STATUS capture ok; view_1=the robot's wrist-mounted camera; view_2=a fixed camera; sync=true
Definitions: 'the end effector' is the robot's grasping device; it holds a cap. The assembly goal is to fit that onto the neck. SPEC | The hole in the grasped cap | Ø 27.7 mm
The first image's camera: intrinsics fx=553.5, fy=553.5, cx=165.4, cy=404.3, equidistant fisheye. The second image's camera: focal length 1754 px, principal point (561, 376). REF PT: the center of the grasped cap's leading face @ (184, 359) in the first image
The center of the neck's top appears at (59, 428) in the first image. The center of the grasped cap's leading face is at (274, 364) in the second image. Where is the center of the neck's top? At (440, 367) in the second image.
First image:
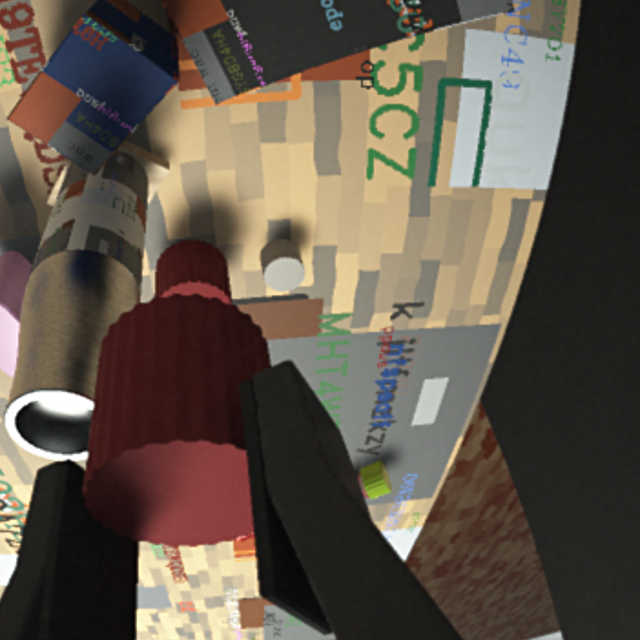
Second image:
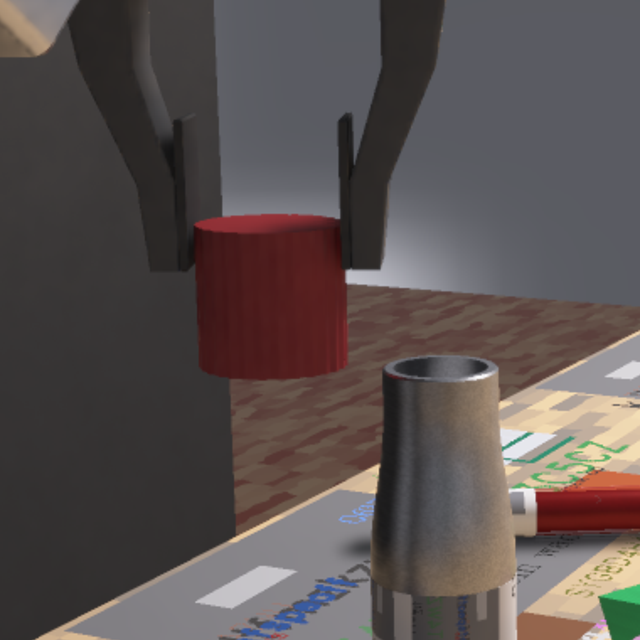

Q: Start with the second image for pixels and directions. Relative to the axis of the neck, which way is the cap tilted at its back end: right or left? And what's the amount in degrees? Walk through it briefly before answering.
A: Leading end at (274, 364)
30 mm back along its center line: (270, 230)
If it were straight, that would be at (269, 230)
The difference has a component of 0.8 px right
At about 4.62 px/mm, that's 0.8 / 4.62 = 0.2 mm
Its back end leans asin(0.2 / 30) = 0° that way
Final answer: 0°

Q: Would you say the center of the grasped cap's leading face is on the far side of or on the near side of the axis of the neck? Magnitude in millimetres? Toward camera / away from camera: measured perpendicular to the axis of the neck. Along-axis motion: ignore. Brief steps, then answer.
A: The second image: leading end at (274, 364), neck at (440, 367)
The first image: leading end at (184, 359), neck at (59, 428)
Let g be the gap along the axis, d the offset away from the second image's camera, and s the offset to the right in the second image
s ≈ -37.1 mm
In the second image it looks 1.1 mm out along the axis: 0.98 g + 0.22 d + 0.01 s = 1.1
In the first image it looks 21.4 mm across the axis (right is positive): 0.8 d - 0.61 s = 21.4
Solving: g = 1.8 mm, d = -1.5 mm
Final answer: near side, 1.5 mm

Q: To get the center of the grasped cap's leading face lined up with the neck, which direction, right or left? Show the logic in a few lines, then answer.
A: Leading end at (274, 364), neck at (440, 367)
Gap along the axis ≈ 1.8 mm
Pushed straight on, it lands at (274, 372)
Its miss has a component of 166.1 px left
Scale that way ≈ 4.48 px/mm
Offset = 166.1 / 4.48 = 37.1 mm
Final answer: right
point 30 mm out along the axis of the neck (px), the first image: (41, 544)
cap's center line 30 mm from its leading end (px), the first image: (186, 493)
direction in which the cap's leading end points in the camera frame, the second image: [-0.01, 0.98, 0.22]
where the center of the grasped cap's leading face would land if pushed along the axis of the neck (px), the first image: (184, 353)
